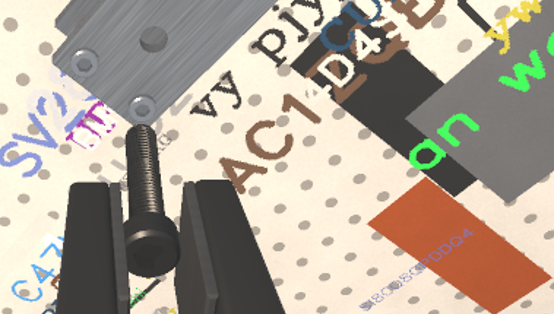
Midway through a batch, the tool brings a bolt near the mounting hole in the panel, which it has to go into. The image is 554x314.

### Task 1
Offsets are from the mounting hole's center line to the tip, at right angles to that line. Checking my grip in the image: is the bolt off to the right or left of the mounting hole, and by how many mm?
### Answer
Left, 5 mm
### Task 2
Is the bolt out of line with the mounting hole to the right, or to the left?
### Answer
left
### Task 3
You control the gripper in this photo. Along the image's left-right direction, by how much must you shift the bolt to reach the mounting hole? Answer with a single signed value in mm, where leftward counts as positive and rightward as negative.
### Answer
-5 mm
